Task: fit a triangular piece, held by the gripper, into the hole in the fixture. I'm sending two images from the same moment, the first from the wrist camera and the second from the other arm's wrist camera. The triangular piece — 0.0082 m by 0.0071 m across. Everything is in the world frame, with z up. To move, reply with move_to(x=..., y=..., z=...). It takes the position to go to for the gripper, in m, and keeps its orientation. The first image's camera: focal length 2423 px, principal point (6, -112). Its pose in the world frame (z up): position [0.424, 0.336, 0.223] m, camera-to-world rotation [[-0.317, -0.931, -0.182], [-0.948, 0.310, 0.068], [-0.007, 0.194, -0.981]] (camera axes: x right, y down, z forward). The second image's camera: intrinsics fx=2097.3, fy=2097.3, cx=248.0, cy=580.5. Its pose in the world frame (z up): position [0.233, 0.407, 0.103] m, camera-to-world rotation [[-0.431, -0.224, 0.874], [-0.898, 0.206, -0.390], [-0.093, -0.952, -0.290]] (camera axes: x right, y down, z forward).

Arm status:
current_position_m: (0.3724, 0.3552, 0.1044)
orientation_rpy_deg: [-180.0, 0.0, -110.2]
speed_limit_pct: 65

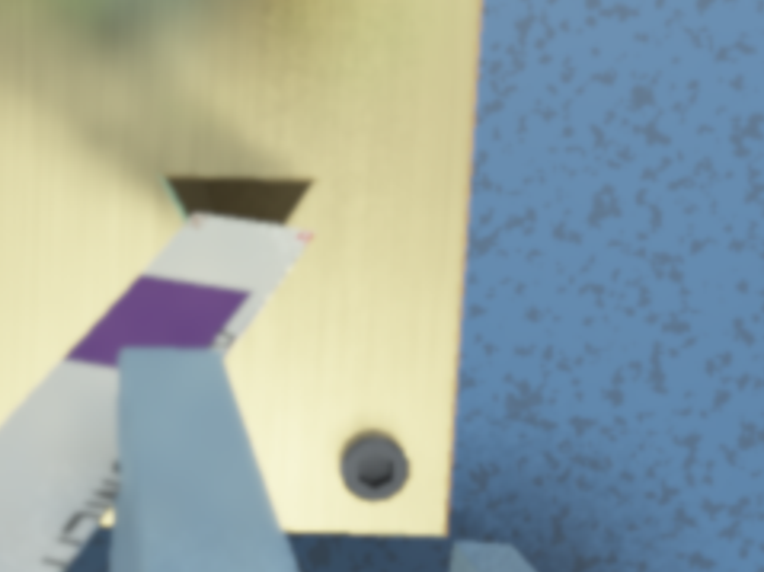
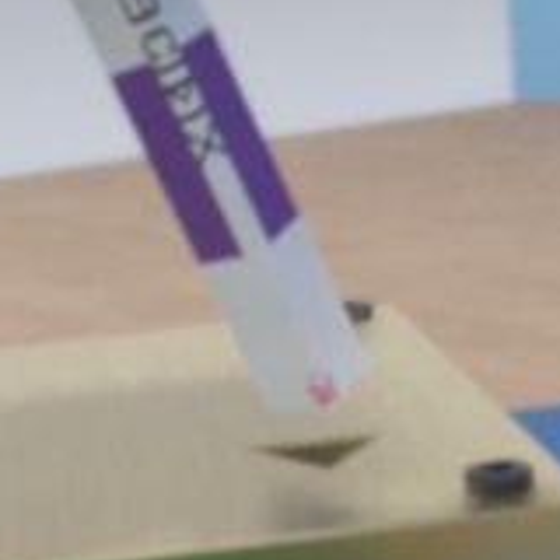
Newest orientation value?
[-180.0, 0.0, -110.2]
